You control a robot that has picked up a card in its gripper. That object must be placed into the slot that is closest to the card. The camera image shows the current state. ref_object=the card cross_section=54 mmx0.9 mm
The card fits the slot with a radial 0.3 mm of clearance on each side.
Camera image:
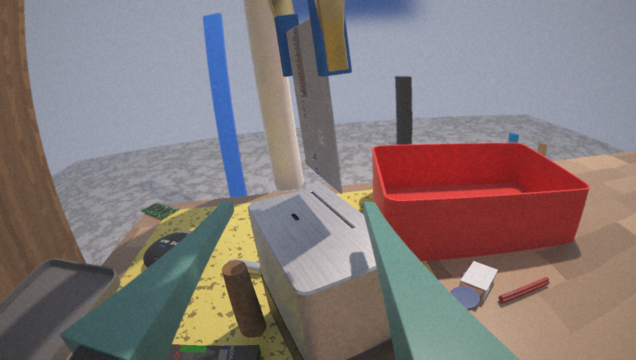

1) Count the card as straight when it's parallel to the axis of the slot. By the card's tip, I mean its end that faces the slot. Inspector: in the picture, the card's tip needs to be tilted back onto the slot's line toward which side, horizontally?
Left
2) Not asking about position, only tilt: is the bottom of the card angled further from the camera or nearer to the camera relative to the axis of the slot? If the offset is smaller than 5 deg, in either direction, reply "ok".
ok
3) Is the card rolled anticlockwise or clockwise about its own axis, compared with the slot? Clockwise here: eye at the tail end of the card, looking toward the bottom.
Clockwise
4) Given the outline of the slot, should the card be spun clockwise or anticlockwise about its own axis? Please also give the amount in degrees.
4 deg anticlockwise
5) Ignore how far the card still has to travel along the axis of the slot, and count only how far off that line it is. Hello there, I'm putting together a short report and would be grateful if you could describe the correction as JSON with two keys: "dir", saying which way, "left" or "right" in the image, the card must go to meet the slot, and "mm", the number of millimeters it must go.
{"dir": "right", "mm": 3}
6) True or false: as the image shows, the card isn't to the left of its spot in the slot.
False
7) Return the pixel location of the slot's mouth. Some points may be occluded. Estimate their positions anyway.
(329, 207)
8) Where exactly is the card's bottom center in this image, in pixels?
(322, 177)
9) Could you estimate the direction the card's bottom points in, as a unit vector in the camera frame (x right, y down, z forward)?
[0.13, 0.91, 0.39]
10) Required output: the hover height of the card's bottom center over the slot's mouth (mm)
18
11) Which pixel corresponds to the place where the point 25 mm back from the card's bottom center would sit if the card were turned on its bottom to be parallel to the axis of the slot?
(318, 135)
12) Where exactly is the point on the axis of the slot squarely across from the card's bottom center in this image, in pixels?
(327, 179)
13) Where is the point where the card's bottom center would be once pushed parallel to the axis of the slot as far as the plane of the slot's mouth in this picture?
(324, 204)
